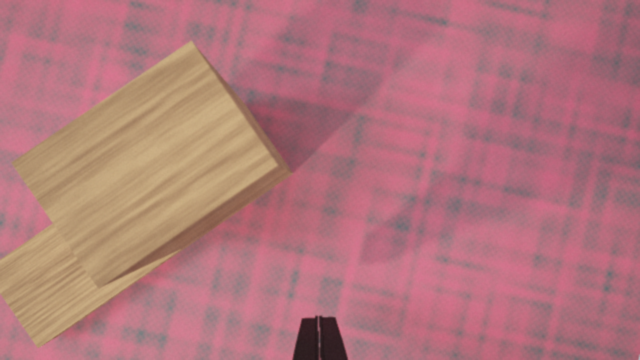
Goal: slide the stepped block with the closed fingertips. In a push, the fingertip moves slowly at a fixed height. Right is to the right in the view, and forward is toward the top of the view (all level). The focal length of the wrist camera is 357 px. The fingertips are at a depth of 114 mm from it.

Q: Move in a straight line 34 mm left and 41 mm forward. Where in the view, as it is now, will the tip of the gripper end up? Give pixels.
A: (212, 196)

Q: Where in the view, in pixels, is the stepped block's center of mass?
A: (171, 187)

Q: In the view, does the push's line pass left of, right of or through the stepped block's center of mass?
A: Right of it

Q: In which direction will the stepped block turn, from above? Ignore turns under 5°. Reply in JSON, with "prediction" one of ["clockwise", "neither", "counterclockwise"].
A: {"prediction": "counterclockwise"}
